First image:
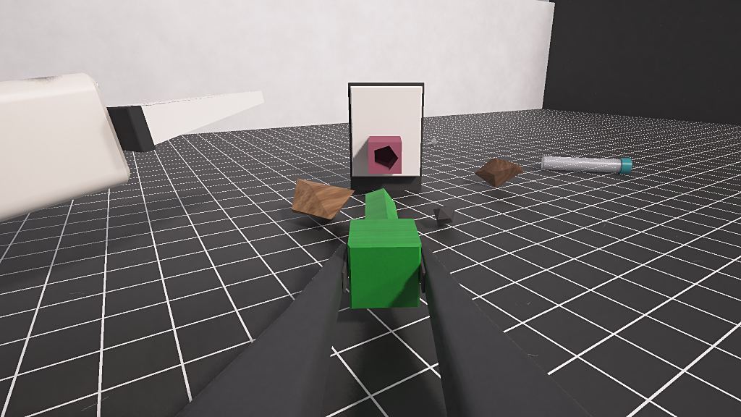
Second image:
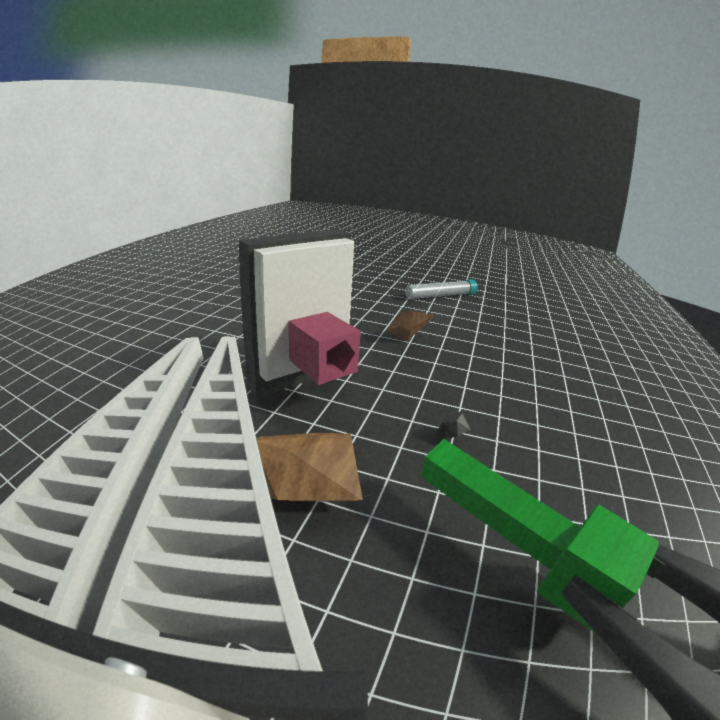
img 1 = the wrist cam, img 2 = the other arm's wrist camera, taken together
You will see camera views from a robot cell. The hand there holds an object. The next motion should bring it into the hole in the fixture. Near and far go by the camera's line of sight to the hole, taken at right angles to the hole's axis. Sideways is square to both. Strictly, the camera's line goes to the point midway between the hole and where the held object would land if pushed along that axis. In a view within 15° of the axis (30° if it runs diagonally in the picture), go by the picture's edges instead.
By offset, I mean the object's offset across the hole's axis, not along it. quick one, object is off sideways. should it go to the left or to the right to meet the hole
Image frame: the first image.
to the right
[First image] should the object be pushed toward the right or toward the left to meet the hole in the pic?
toward the right
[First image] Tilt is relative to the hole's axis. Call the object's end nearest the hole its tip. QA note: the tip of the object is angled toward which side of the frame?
Left
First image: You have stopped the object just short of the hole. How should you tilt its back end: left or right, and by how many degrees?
Left, 2°
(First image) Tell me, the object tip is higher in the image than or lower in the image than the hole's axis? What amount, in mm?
Lower, 12.8 mm
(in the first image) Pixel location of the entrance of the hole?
[385, 158]
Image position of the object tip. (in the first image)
[378, 203]
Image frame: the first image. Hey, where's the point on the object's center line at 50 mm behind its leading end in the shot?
[381, 231]
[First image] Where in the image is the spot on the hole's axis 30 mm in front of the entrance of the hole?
[385, 166]
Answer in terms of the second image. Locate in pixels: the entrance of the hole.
[339, 357]
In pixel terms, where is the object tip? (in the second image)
[435, 458]
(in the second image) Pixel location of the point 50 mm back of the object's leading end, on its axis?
[526, 521]
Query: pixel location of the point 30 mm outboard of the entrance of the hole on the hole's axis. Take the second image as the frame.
[374, 381]
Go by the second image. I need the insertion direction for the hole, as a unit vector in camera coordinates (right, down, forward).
[-0.61, -0.41, 0.67]
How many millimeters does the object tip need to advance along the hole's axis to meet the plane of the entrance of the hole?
80.2 mm
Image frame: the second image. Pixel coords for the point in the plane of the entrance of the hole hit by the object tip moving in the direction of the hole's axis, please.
[332, 379]
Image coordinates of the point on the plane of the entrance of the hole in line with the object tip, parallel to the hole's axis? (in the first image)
[379, 173]
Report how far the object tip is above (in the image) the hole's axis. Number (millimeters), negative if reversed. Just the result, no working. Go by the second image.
-12.1
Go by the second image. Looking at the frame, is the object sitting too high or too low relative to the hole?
Too low
